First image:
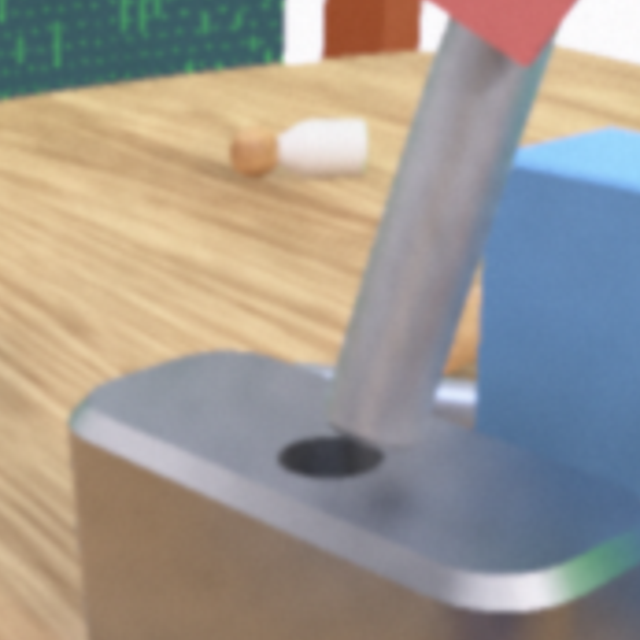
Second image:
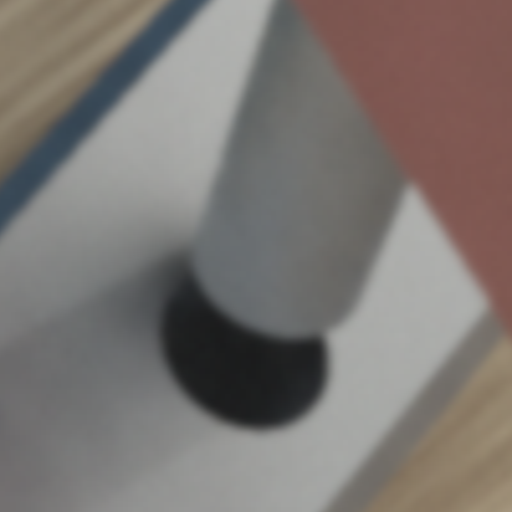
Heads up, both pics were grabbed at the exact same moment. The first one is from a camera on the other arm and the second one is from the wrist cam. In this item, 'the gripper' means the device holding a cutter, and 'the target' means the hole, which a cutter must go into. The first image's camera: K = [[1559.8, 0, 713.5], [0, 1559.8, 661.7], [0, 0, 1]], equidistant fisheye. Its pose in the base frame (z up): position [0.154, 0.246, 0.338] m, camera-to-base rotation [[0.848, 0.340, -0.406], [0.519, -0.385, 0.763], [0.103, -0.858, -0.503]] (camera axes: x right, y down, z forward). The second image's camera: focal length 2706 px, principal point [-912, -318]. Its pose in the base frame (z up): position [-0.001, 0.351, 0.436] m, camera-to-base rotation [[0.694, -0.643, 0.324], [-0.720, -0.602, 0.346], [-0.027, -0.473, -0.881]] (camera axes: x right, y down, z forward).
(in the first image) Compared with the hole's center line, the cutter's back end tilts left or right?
right
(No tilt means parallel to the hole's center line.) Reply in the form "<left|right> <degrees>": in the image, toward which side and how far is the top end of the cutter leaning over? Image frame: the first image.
right 16
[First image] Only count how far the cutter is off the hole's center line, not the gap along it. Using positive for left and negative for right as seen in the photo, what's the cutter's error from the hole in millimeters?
-3.3 mm
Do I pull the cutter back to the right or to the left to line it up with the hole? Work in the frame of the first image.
left
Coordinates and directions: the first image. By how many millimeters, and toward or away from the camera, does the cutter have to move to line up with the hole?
1.3 mm away from the camera.
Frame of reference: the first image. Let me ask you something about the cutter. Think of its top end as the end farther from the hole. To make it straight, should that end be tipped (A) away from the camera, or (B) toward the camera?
B
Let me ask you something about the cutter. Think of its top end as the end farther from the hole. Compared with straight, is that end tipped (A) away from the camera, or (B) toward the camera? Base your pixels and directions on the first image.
A
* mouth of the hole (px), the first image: [330, 456]
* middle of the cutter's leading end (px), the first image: [369, 434]
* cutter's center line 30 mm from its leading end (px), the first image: [480, 91]
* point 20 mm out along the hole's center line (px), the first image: [332, 230]
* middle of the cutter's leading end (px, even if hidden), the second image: [274, 274]
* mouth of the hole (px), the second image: [245, 347]
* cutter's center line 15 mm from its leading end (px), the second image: [333, 117]
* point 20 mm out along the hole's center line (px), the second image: [388, 242]
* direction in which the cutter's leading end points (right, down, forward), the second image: [0.11, 0.69, 0.71]
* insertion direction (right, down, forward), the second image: [0.03, 0.47, 0.88]
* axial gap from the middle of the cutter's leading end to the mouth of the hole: 2.6 mm
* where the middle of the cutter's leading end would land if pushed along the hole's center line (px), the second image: [257, 287]
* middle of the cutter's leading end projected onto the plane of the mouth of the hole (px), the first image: [369, 462]
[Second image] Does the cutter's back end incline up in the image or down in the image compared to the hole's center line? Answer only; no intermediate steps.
up
